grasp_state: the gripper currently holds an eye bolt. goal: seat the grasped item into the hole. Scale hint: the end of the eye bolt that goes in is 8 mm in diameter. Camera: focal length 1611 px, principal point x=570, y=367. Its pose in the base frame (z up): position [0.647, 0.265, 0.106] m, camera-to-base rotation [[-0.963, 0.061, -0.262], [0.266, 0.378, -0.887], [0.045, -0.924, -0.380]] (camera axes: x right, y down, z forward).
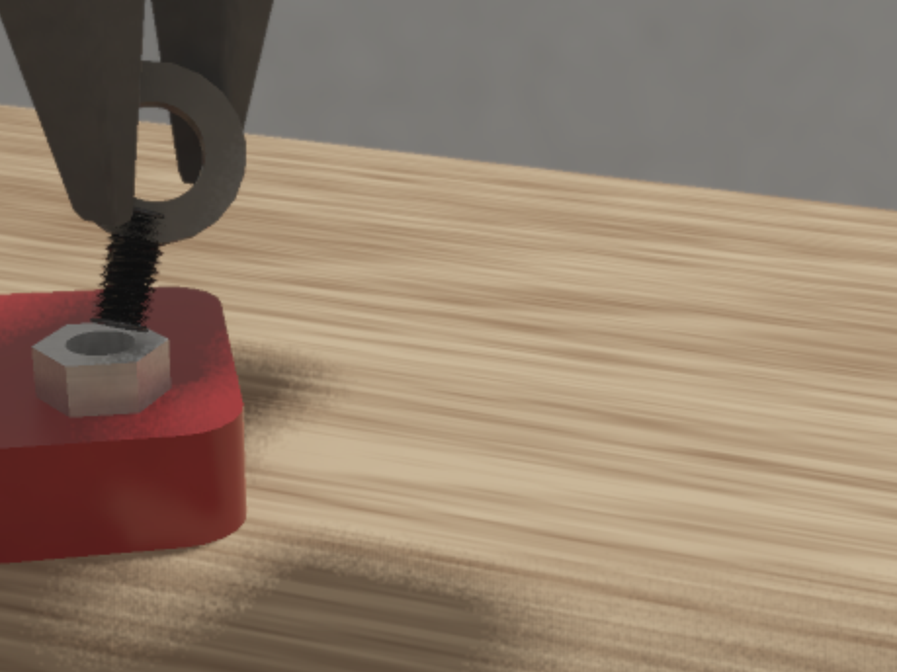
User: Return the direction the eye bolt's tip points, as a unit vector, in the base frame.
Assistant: [0.25, 0.38, -0.89]
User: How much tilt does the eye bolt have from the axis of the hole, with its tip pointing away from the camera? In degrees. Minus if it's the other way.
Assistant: -23
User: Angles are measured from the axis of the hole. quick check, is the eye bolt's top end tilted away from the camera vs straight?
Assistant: yes
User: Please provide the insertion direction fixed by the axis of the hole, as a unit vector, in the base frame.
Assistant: [0.00, 0.00, -1.00]
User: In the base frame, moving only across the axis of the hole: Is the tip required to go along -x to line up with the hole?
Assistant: No
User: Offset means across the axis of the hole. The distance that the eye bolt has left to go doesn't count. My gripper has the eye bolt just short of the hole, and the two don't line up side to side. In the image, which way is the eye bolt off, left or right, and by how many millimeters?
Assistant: Right, 2.5 mm
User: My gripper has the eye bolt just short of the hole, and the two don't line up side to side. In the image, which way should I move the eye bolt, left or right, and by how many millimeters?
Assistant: Left, 2.5 mm
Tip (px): x=119, y=327
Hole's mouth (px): x=100, y=342
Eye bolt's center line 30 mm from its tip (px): x=162, y=109
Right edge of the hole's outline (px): x=135, y=340
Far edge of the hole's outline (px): x=100, y=330
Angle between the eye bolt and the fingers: 27°
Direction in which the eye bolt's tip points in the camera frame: [-0.18, 0.98, -0.06]
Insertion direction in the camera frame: [-0.05, 0.92, 0.38]
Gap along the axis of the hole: 2.1 mm
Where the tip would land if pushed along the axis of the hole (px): x=119, y=341
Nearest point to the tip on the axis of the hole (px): x=99, y=328
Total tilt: 27°
